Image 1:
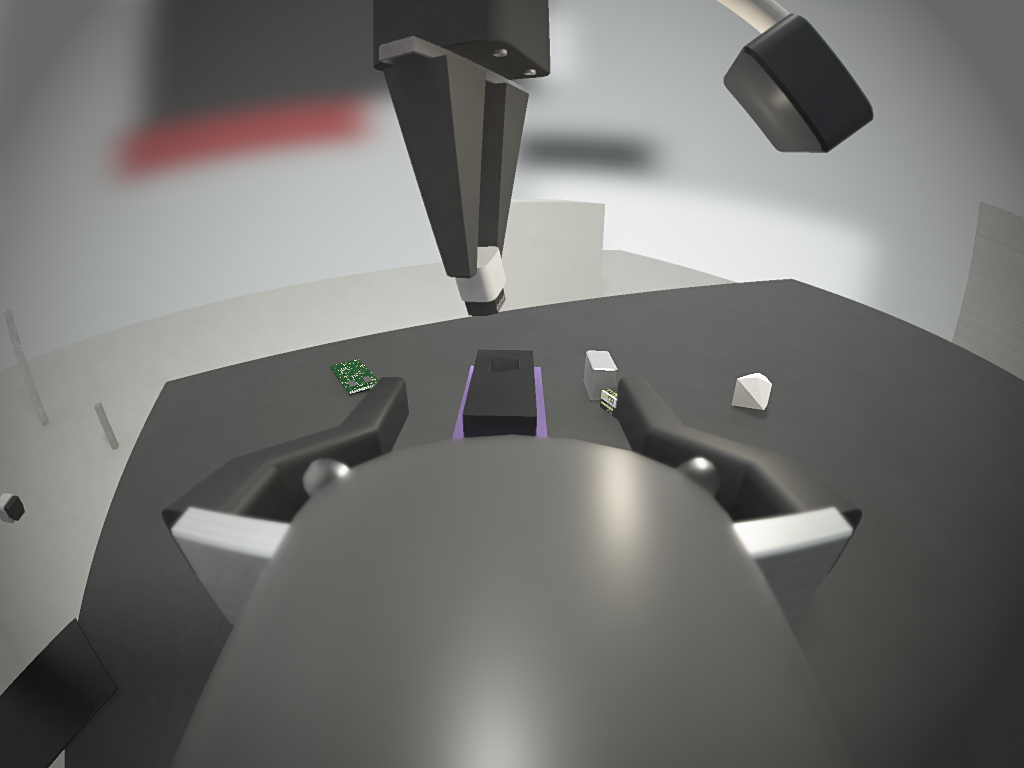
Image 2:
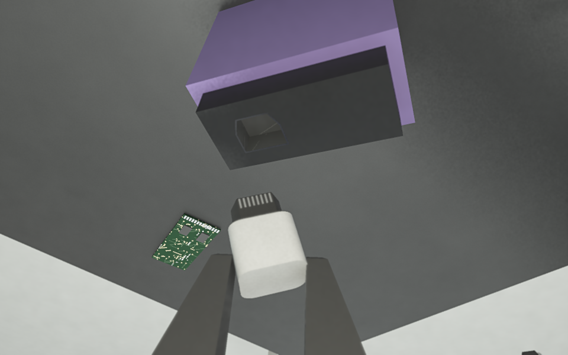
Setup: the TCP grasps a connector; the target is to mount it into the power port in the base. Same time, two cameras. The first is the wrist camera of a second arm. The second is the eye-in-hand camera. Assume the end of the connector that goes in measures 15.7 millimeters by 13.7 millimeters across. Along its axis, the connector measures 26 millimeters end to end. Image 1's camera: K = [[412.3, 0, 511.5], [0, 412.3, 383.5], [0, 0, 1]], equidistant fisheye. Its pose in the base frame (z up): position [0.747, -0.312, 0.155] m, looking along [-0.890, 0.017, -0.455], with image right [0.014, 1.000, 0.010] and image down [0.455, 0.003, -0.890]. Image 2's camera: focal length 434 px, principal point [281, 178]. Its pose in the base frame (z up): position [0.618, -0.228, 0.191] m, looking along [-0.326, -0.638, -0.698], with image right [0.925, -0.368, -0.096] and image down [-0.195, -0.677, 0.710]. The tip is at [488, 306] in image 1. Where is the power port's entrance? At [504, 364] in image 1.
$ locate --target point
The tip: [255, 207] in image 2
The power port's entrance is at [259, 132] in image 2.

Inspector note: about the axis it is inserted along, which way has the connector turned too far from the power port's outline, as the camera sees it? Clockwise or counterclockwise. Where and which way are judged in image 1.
clockwise
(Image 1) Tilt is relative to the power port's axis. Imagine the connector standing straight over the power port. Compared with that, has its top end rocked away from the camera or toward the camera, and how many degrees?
Toward the camera, 16 degrees.
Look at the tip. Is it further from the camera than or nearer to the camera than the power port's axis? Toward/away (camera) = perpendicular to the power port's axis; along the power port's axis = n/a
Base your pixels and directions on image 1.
further
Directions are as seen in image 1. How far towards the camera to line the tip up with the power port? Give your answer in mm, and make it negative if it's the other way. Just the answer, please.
+1
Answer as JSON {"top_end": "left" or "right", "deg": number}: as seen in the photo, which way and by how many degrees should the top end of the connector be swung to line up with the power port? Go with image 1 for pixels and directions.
{"top_end": "right", "deg": 12}
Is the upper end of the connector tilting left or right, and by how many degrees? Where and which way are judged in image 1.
Left, 12 degrees
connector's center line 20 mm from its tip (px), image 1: [478, 269]
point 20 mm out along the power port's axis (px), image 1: [504, 325]
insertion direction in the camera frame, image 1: [-0.01, 0.89, 0.46]
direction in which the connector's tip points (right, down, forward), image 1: [0.18, 0.71, 0.68]
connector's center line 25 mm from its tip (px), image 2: [272, 276]
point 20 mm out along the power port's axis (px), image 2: [251, 172]
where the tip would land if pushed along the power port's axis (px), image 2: [265, 147]
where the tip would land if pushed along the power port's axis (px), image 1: [489, 363]
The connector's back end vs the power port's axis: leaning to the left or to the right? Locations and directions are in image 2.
right
